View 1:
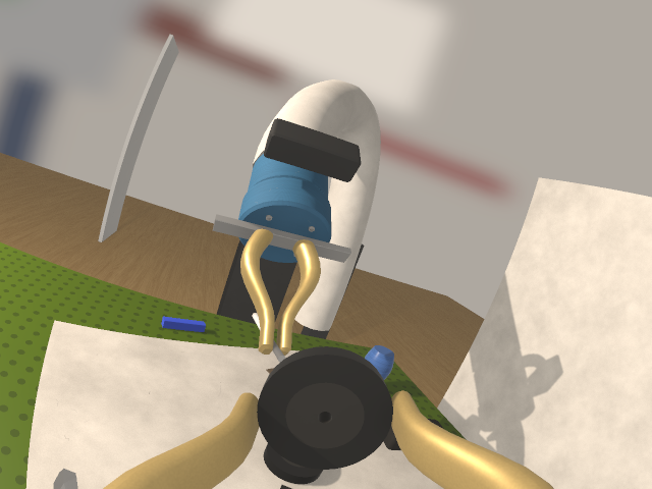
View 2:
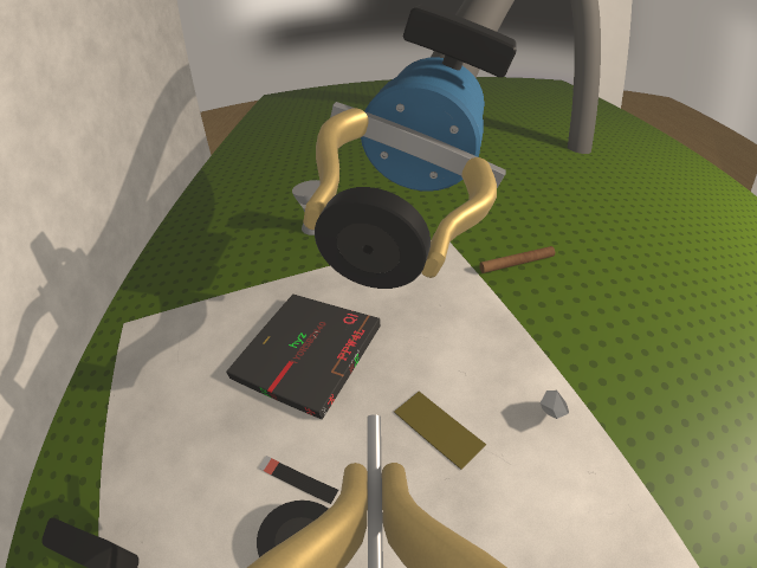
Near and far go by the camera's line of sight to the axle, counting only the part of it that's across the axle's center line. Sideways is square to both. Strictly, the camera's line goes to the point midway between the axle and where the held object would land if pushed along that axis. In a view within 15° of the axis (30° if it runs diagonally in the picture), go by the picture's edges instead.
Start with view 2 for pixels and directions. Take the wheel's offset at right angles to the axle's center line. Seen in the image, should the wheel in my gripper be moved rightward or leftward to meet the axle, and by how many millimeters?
Rightward, 2.2 mm

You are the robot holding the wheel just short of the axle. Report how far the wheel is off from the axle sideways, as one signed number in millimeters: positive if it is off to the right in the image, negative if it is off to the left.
-2.2 mm

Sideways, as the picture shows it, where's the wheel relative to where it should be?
Too far left

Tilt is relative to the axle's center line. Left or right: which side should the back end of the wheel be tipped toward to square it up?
Left

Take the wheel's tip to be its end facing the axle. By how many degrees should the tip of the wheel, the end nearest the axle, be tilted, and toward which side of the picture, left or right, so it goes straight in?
17° to the right

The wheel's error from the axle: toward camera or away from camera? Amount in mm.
Toward camera, 3.9 mm.

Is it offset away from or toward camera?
Toward

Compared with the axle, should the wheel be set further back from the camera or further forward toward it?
Further back

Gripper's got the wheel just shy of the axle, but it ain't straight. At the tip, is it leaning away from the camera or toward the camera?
Toward

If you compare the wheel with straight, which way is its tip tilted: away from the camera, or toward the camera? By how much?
Toward the camera, 5 degrees
